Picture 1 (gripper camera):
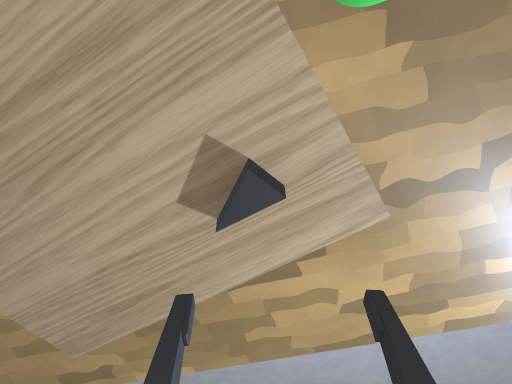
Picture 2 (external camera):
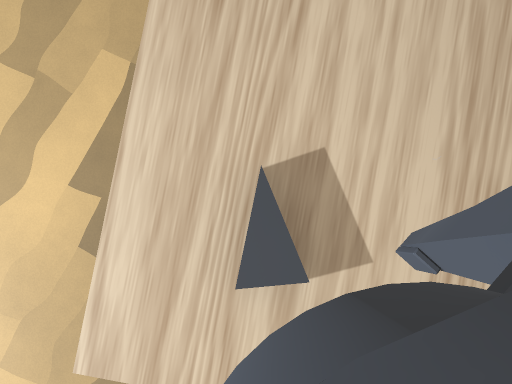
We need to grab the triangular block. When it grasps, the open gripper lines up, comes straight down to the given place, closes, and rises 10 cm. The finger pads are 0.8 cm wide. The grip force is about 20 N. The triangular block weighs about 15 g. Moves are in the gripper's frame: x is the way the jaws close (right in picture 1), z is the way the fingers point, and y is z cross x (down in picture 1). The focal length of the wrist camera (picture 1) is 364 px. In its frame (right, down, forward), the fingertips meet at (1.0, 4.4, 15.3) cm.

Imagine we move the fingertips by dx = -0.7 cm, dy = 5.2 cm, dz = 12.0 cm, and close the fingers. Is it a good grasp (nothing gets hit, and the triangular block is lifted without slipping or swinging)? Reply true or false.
true

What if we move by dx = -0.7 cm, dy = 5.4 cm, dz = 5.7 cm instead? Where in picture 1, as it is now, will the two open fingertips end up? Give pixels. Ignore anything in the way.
(203, 283) and (316, 281)

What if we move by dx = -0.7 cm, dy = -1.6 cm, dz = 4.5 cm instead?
(187, 205) and (330, 203)

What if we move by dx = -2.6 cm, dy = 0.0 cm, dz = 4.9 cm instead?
(156, 225) and (290, 222)

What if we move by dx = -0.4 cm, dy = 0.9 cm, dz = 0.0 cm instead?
(188, 313) and (352, 310)

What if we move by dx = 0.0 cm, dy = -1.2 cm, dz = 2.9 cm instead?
(199, 231) and (351, 228)

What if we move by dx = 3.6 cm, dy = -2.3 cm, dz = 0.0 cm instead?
(282, 257) and (467, 253)
